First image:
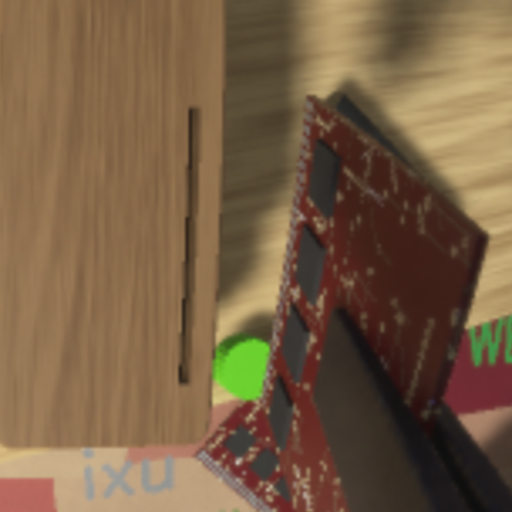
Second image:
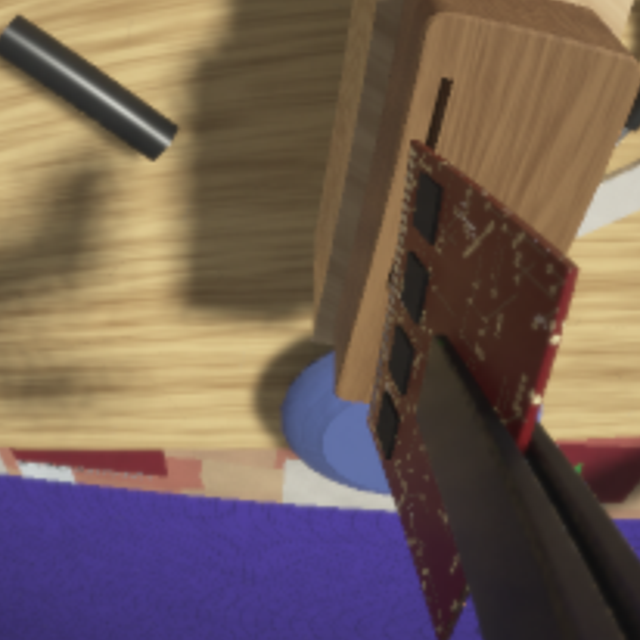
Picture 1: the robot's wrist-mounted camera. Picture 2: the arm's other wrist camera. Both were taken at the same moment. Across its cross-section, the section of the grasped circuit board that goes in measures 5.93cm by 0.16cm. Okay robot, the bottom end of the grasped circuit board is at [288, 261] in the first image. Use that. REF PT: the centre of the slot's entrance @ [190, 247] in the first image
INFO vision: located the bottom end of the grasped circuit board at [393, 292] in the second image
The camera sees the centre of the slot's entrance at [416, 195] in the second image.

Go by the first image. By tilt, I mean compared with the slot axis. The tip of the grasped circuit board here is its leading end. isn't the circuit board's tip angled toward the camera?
no
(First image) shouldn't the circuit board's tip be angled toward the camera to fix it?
yes
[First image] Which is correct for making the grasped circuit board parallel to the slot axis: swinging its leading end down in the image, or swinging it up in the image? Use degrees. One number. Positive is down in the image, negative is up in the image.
21
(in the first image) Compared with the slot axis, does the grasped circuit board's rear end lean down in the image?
yes
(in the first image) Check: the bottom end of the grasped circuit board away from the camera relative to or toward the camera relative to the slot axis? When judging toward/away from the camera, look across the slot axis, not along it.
away
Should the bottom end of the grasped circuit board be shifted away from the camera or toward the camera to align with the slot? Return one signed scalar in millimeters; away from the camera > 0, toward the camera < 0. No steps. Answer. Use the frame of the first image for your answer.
-8
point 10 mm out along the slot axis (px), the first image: [205, 250]
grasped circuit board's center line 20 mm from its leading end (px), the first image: [319, 316]
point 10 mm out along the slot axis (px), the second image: [421, 222]
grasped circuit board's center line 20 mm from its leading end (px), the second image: [422, 342]
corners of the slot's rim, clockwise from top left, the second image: [441, 77], [453, 79], [394, 291], [384, 290]
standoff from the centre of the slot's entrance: 33 mm
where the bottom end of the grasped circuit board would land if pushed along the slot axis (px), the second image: [383, 191]
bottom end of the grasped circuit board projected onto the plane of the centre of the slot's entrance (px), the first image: [224, 247]
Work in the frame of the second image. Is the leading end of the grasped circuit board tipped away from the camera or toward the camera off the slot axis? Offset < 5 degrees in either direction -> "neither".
away
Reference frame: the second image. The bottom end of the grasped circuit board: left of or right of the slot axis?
left
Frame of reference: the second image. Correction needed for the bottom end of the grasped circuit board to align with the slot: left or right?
right
